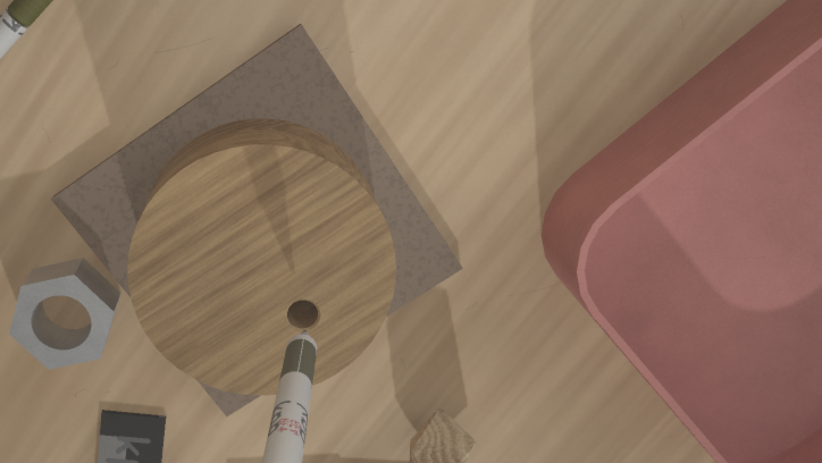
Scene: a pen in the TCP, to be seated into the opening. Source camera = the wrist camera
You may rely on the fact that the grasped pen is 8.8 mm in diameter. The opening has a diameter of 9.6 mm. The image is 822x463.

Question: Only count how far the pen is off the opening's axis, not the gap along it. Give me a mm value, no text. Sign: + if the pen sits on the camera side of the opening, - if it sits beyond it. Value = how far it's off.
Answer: -1.8
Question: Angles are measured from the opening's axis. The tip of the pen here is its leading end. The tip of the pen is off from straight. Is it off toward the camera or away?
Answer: away
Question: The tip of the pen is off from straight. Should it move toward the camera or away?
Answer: toward
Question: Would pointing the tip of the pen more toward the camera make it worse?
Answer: No
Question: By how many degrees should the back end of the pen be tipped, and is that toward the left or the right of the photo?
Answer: 7°, toward the right.
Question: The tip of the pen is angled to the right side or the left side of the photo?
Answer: It is angled to the right side.
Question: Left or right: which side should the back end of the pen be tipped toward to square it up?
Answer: Right
